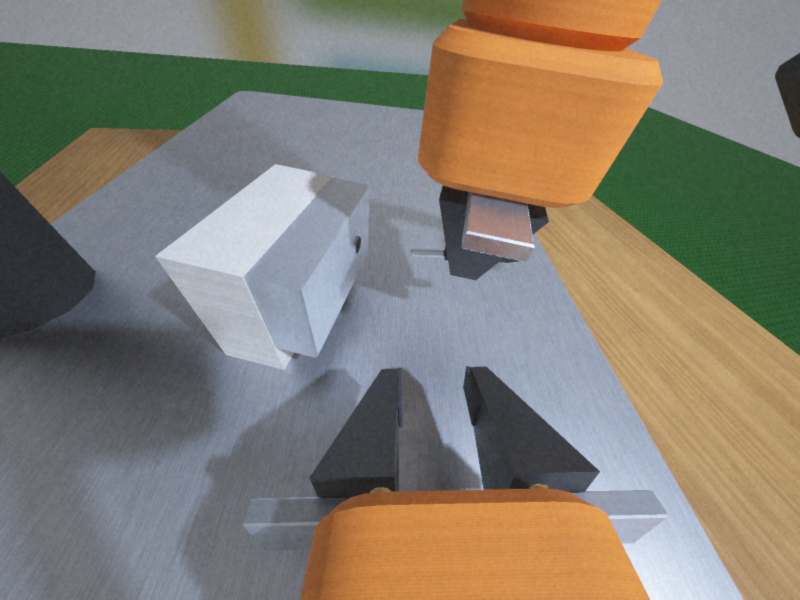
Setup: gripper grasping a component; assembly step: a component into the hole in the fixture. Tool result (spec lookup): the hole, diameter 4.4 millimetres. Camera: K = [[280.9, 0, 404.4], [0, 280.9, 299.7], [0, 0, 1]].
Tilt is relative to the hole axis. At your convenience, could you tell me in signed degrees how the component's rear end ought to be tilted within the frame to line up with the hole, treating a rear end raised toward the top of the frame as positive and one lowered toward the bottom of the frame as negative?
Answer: -9.9°

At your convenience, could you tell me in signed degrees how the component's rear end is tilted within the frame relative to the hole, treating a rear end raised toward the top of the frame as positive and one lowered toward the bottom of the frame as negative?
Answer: +9.9°

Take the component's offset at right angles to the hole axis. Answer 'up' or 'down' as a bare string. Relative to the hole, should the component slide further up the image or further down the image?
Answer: down

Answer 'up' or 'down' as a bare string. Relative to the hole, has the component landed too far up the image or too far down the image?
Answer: up

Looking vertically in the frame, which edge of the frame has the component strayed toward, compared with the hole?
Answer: The top edge
